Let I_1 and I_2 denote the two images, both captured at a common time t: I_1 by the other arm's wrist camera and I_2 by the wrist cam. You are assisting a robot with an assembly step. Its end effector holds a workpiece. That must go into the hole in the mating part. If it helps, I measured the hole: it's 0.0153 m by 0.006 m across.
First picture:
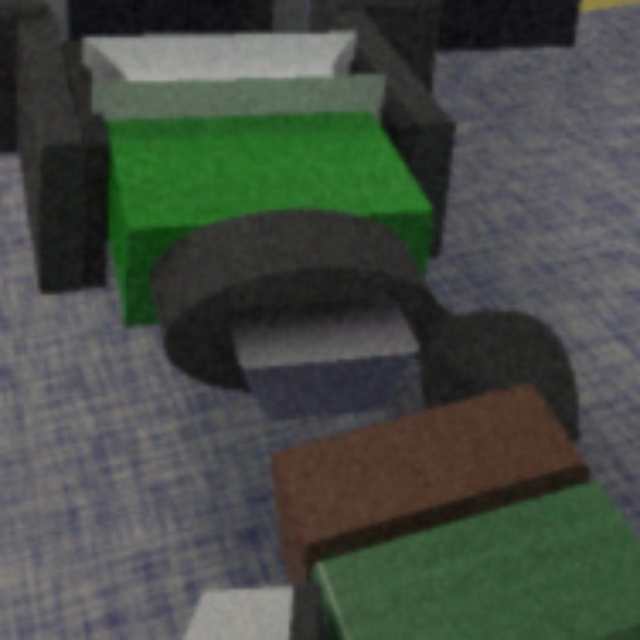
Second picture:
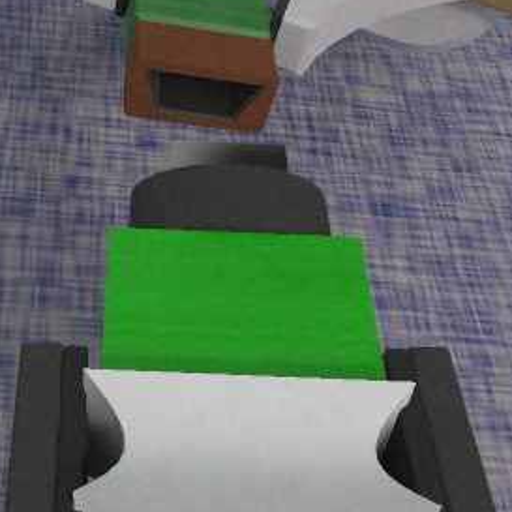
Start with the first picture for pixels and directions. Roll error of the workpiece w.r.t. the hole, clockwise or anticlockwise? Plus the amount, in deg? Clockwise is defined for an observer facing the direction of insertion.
Anticlockwise, 8.8°
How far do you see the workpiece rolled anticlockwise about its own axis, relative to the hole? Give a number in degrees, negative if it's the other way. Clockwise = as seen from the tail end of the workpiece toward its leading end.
8.8
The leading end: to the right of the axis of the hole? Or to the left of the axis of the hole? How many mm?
Left, 3 mm
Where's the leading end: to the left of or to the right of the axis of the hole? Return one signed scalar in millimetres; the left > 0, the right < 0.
3
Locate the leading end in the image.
(330, 388)
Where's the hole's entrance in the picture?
(409, 471)
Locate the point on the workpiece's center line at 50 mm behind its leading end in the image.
(224, 121)
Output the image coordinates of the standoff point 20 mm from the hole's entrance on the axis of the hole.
(333, 319)
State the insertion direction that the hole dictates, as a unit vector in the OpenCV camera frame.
[0.33, 0.32, -0.89]
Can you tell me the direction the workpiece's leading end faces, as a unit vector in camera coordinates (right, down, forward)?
[0.29, 0.33, -0.90]
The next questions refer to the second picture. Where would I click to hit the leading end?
(225, 157)
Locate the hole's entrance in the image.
(200, 97)
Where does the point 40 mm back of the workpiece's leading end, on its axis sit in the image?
(239, 424)
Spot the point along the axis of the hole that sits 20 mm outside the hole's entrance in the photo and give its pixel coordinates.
(209, 200)
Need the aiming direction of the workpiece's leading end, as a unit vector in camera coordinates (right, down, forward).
[0.03, -0.70, 0.71]
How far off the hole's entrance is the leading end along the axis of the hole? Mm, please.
11 mm
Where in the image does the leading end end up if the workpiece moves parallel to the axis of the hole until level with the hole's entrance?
(220, 101)
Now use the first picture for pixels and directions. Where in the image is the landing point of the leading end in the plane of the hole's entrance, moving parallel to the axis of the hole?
(373, 483)
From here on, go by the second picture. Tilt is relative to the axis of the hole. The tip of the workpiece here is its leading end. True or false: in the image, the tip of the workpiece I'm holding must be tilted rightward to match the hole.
False
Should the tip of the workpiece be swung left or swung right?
It should be swung left.
